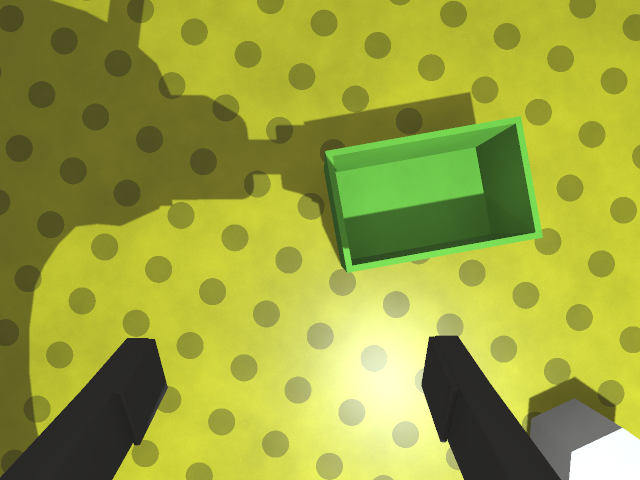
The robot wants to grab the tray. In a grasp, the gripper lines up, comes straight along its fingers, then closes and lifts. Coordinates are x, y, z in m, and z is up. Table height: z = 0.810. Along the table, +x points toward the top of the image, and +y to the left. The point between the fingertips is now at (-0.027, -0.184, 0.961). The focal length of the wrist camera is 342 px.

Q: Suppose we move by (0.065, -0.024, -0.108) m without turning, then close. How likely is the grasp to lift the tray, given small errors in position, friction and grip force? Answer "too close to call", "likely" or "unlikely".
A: likely

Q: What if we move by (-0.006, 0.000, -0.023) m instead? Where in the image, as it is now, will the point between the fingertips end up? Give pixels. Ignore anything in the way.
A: (297, 358)

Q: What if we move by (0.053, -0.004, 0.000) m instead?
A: (304, 217)

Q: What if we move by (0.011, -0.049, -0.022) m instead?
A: (410, 318)

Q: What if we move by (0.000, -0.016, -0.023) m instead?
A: (334, 343)

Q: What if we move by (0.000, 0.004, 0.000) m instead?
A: (282, 362)

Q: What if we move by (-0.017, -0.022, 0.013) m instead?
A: (358, 427)

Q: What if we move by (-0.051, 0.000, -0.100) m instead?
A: (304, 386)

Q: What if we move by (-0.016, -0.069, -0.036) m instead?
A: (446, 369)
